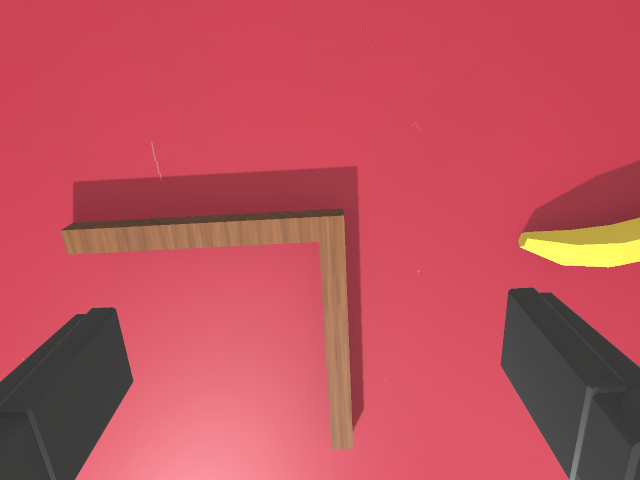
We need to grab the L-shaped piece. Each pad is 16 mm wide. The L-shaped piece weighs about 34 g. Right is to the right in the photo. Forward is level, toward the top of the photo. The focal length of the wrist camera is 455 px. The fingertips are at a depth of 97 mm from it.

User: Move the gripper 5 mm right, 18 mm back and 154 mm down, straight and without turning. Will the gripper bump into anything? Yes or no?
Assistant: Yes

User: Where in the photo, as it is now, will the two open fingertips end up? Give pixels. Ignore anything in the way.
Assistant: (252, 213) and (401, 205)
